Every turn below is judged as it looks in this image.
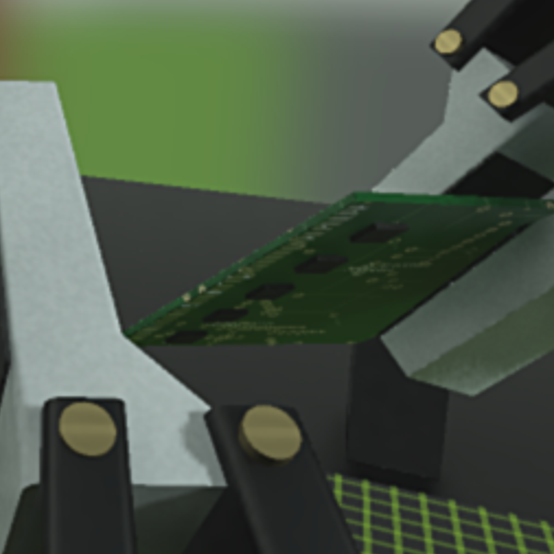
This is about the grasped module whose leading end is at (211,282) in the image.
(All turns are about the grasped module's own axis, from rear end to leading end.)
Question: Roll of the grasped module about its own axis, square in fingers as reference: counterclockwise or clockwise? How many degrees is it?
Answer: clockwise, 19 degrees

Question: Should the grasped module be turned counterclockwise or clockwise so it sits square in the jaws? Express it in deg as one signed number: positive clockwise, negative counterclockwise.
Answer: -19
